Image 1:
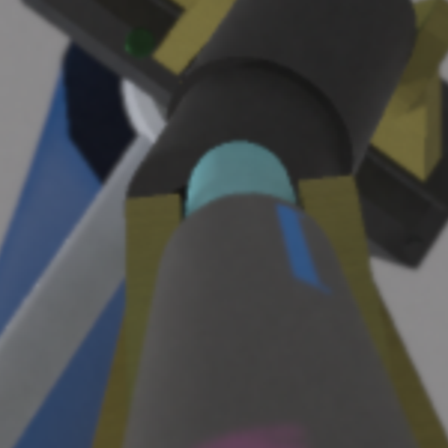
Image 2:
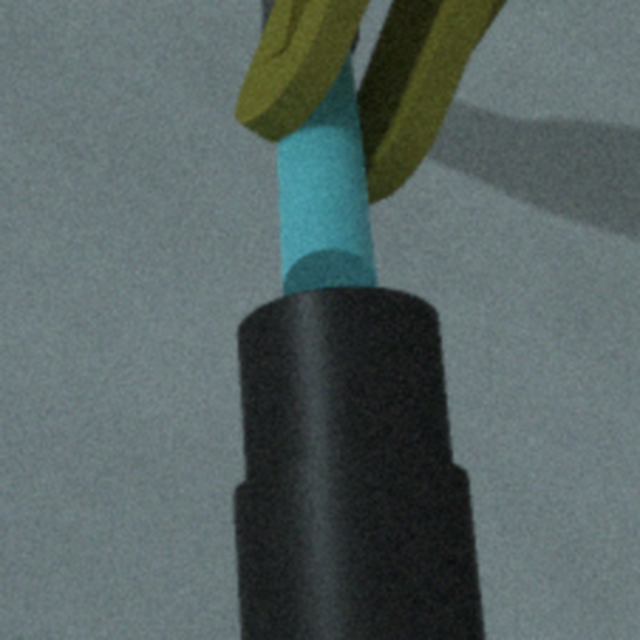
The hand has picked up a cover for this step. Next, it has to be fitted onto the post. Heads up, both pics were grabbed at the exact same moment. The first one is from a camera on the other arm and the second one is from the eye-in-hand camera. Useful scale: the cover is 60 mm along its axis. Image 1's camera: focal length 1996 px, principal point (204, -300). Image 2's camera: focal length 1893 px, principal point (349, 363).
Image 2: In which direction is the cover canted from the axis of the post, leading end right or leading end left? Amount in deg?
0.1 degrees left
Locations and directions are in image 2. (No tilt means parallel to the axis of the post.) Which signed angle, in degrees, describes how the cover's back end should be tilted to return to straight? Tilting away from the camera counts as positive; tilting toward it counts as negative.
-33.5°
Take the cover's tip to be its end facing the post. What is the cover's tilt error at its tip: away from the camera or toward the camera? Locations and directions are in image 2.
The tip is off by 33.5° toward the camera.
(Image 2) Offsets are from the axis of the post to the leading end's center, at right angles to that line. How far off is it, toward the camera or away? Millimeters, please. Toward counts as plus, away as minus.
+5 mm
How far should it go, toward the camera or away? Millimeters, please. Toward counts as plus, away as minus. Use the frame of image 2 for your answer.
-5 mm
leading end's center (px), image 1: (210, 227)
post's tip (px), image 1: (239, 193)
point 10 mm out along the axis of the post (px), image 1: (238, 181)
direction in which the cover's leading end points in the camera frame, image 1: [-0.33, 0.33, -0.89]
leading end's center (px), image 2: (338, 324)
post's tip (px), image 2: (330, 288)
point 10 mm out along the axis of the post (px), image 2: (335, 351)
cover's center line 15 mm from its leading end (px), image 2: (351, 491)
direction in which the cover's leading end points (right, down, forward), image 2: [-0.08, -0.94, 0.34]
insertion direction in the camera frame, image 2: [-0.05, -0.59, 0.80]
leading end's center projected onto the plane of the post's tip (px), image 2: (331, 241)
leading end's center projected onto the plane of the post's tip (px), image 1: (209, 246)
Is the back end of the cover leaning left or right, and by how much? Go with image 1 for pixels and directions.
Right, 18.8°
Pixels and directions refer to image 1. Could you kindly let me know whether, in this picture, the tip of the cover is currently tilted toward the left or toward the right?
The tip is tilted toward the left.
